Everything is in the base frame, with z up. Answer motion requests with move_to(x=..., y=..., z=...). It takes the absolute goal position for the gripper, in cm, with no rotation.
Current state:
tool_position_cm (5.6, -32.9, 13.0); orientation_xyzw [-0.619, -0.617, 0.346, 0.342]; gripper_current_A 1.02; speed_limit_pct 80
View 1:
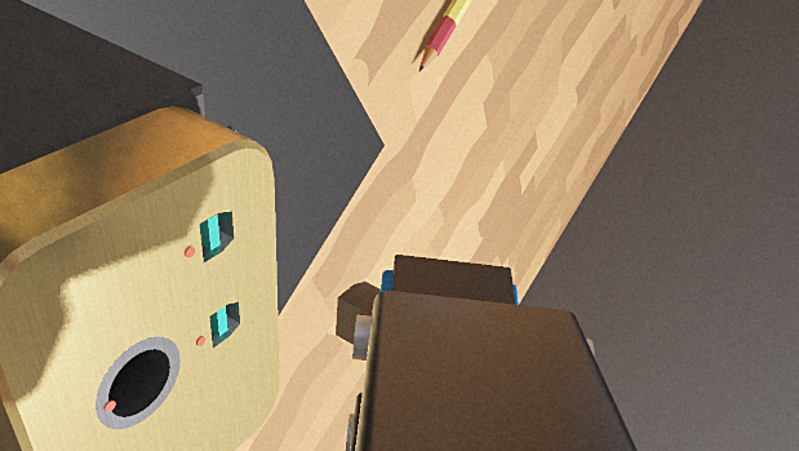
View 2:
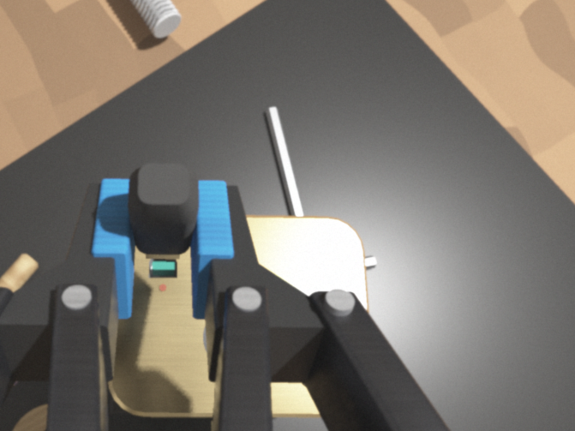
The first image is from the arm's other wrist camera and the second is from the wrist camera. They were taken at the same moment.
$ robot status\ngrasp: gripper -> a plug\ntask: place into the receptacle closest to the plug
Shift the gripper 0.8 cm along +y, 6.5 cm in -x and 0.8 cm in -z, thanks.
move_to(x=-0.9, y=-32.1, z=12.2)
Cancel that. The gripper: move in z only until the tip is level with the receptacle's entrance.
move_to(x=5.6, y=-32.9, z=10.2)
